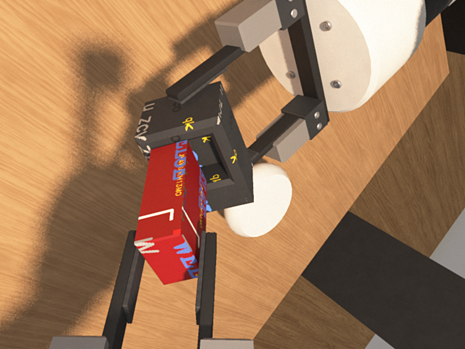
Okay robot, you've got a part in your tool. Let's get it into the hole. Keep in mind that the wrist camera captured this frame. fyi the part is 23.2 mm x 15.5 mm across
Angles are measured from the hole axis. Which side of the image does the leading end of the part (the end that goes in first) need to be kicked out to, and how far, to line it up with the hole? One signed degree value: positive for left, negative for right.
-2.8°

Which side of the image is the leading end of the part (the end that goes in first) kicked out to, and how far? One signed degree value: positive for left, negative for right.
2.8°

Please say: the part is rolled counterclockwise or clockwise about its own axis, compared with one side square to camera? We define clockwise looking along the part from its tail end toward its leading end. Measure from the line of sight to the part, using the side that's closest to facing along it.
Counterclockwise

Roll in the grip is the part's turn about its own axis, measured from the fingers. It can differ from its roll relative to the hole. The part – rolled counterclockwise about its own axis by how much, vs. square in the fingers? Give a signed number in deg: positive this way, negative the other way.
18.4

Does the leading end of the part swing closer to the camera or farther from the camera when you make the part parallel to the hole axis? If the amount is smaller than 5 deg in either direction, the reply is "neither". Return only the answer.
neither

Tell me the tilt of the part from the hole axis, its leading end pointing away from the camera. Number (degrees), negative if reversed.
1.4
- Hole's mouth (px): (201, 165)
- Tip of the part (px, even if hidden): (179, 165)
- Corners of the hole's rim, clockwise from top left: (170, 148), (209, 137), (229, 181), (193, 189)
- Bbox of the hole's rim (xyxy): [170, 137, 229, 189]
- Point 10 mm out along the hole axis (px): (199, 181)
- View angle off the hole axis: 40.6 deg
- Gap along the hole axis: 1.1 mm
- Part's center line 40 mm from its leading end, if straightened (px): (167, 240)
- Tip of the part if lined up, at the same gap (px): (200, 167)
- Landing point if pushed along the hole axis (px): (180, 163)
